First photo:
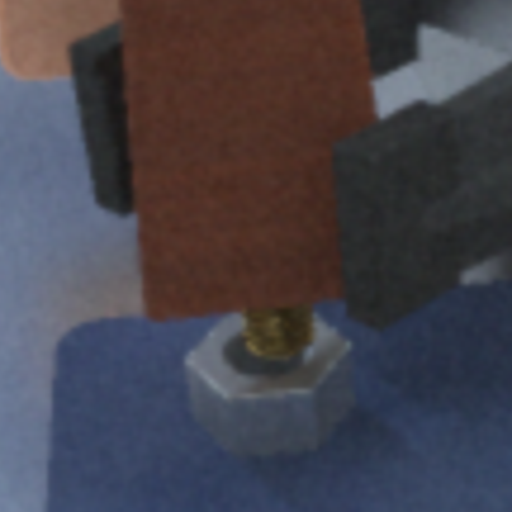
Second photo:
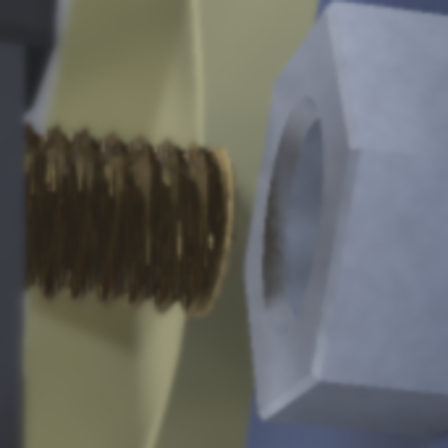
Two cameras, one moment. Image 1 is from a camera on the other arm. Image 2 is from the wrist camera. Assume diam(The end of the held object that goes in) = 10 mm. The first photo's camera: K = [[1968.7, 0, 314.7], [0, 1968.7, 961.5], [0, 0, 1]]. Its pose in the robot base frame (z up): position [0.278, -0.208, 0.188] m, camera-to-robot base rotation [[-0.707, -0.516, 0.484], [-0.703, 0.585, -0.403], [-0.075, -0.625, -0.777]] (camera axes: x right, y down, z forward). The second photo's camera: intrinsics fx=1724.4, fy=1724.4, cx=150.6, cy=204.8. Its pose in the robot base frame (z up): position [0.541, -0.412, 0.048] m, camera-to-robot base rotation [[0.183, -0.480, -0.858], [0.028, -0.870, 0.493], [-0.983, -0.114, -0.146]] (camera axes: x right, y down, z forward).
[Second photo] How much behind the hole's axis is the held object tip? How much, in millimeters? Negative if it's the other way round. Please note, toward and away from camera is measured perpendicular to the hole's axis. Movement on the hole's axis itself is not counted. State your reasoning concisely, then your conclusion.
The second photo: tip at (213, 232), hole at (291, 215)
The first photo: tip at (281, 340), hole at (267, 350)
Let g be the gap along the axis, d the offset away from the second photo's camera, and s the offset downward in the second photo
s ≈ 1.4 mm
In the second photo it looks 4.2 mm out along the axis: 0.97 g + 0.23 d = 4.2
In the first photo it looks 1.1 mm out along the axis: 0.83 g - 0.54 d + 0.11 s = 1.1
Solving: g = 3.5 mm, d = 3.6 mm
Final answer: +3.6

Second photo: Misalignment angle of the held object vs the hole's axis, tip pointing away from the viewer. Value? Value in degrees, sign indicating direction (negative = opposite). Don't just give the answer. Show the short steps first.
Tip at (213, 232)
10 mm back along its center line: (38, 211)
If it were straight, that would be at (36, 212)
The difference has a component of 1.0 px toward the viewer
At about 1.48 px/mm, that's 1.0 / 1.48 = 0.7 mm
Its rear end leans asin(0.7 / 10) = 4° that way, so its tip points away from the viewer
Final answer: +4
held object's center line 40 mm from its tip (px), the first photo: (245, 49)
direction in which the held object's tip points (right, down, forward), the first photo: [0.10, 0.67, 0.73]
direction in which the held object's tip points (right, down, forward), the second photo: [0.97, 0.12, 0.21]
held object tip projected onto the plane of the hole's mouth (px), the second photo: (273, 239)
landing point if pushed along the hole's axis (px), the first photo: (283, 362)

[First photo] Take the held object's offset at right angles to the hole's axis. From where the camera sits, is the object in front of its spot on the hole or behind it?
in front

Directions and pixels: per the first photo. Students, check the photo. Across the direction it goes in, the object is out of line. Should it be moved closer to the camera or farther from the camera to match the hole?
Farther
